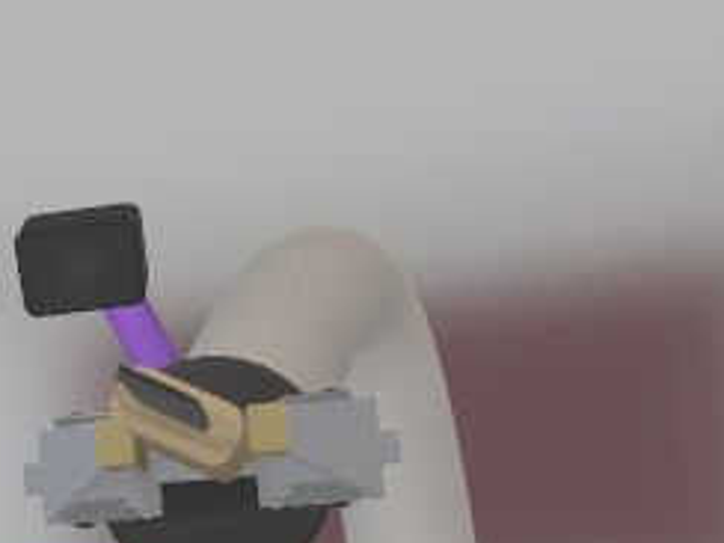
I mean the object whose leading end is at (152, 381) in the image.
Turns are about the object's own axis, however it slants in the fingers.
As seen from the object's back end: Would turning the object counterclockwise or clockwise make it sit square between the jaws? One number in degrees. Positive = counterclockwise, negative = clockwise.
-30
